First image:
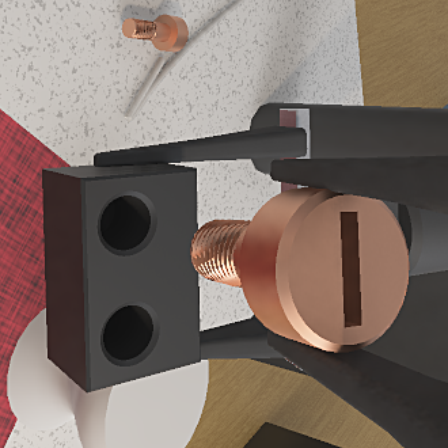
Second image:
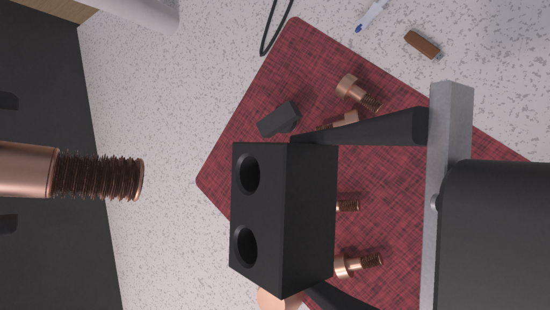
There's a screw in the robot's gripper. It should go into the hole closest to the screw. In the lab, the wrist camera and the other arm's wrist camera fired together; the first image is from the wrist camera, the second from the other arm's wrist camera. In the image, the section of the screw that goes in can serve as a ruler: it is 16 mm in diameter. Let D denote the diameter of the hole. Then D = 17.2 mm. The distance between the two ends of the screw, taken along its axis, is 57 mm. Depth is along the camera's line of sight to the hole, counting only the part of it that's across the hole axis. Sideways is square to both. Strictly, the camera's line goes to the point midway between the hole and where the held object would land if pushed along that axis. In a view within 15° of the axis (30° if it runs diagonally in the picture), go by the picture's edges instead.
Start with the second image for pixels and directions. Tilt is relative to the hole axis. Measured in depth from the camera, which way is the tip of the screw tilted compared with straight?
Toward the camera

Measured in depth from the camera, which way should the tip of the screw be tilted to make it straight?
Away from the camera

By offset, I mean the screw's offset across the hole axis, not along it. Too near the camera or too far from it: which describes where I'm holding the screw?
Too near the camera.

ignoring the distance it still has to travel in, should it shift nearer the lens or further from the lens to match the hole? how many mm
further from the lens, 2.1 mm

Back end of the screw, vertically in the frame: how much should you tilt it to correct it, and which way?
8°, down

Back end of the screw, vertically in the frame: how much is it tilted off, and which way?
8°, up
